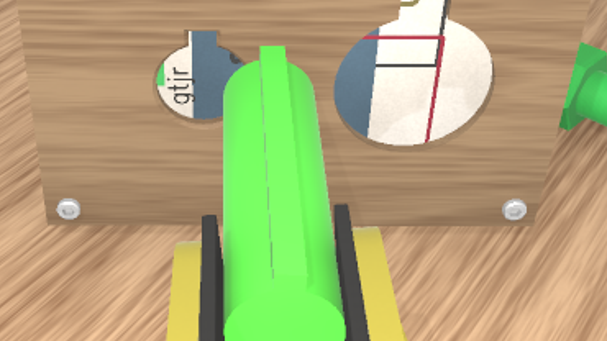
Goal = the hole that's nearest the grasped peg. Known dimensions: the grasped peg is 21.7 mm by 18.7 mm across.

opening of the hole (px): (203, 87)
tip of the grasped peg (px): (268, 98)
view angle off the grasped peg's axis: 33°
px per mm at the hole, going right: 4.8
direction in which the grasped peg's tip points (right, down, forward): [0.00, -0.61, 0.79]
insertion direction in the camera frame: [0.00, -0.61, 0.79]
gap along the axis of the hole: 4 mm
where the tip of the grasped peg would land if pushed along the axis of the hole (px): (267, 87)
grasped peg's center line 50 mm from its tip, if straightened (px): (279, 263)
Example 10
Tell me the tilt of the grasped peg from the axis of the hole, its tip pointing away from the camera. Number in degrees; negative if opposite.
0
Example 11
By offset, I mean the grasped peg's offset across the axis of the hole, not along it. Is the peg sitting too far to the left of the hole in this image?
No
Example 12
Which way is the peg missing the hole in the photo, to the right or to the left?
It's missing it to the right.
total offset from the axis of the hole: 14 mm
